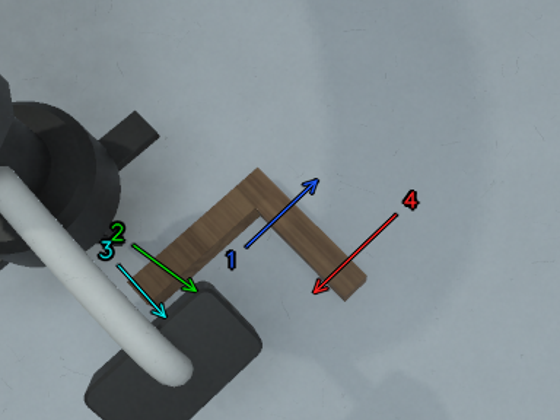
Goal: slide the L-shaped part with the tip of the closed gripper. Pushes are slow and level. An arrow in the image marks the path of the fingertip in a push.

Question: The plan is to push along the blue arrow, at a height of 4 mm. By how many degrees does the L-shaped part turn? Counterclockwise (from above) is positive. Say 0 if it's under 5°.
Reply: 0
